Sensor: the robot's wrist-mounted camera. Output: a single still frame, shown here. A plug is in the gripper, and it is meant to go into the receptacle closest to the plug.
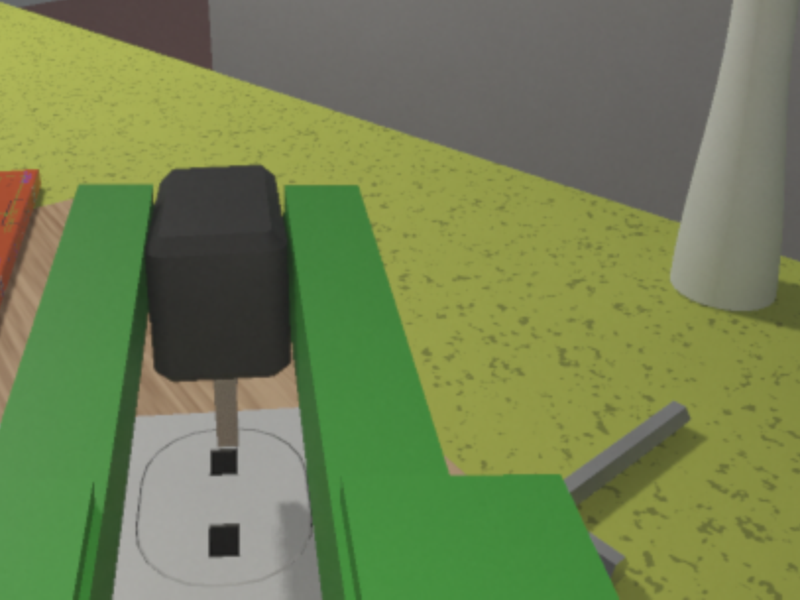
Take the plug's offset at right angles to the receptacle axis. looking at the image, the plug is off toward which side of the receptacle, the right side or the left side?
the right side
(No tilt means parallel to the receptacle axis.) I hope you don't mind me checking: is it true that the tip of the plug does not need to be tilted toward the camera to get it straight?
Yes
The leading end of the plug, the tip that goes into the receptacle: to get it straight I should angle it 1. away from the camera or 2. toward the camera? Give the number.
1
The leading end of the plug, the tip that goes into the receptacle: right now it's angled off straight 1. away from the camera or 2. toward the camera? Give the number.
2
